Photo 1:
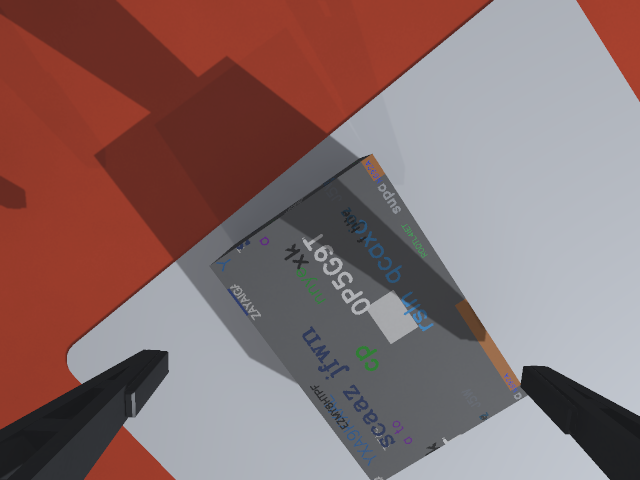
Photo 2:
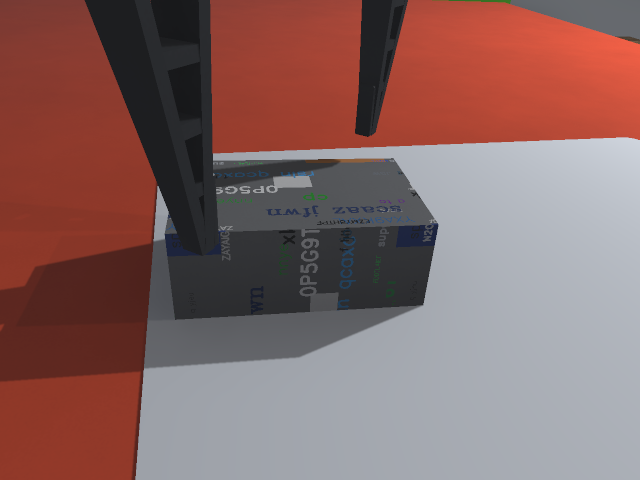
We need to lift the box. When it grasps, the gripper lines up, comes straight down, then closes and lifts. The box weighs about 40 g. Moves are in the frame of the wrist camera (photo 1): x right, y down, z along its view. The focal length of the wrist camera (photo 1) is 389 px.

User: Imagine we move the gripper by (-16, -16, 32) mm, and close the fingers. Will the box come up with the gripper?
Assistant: No

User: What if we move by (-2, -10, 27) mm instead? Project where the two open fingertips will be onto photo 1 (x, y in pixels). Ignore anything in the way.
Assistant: (194, 307) and (474, 319)
